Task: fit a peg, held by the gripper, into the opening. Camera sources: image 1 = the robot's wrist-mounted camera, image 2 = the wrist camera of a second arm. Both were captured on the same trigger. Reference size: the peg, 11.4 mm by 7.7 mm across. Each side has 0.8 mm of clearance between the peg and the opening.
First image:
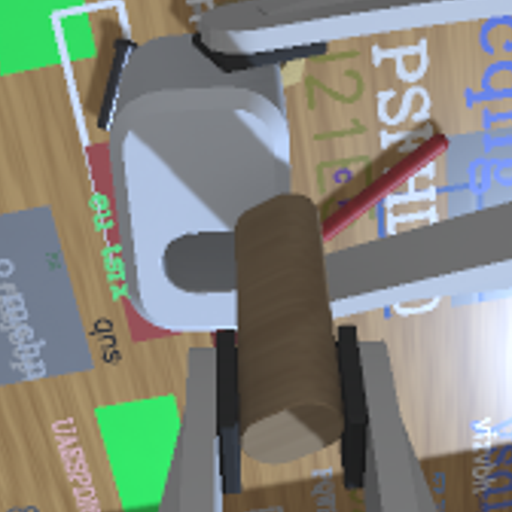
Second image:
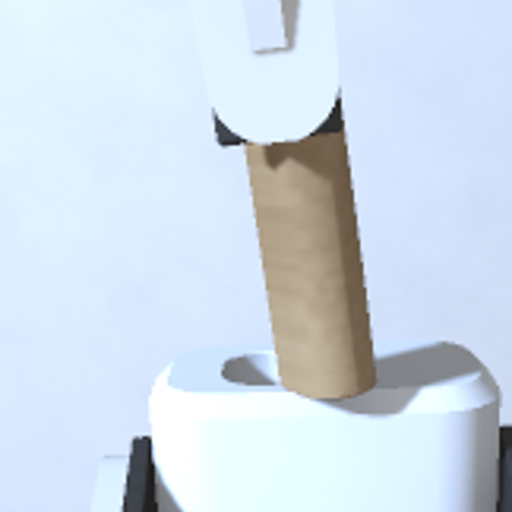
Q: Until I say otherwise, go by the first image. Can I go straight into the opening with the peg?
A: Not yet. Tilt the peg's back end 6° toward the viewer, pivoting on its tip. Twist it 28° clockwise, as seen from its back end. Shift the peg 9 mm to the left and 6 mm away from the viewer. Then push it straight in.

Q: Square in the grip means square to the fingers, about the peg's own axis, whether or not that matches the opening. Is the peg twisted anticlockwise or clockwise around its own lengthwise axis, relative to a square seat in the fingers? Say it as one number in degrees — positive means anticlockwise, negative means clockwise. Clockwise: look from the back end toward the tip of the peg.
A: 28

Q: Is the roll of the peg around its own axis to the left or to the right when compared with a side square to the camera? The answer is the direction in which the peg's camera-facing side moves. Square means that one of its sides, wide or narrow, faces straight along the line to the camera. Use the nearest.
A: Left
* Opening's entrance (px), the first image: [210, 262]
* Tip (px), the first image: [276, 222]
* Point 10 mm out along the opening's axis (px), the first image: [209, 305]
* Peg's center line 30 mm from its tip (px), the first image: [288, 386]
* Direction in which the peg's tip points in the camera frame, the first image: [0.04, -0.71, 0.70]
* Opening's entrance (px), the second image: [267, 367]
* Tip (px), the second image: [328, 384]
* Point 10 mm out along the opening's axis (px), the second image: [263, 275]
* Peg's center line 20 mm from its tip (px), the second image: [300, 183]
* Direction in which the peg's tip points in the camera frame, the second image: [0.15, 0.91, 0.37]
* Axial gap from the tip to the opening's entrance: 1 mm
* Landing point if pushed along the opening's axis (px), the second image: [328, 389]
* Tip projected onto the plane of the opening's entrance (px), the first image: [276, 220]

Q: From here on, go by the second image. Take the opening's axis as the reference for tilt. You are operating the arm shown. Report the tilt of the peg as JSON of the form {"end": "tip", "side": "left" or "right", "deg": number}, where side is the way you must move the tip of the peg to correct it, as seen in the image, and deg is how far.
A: {"end": "tip", "side": "left", "deg": 6}
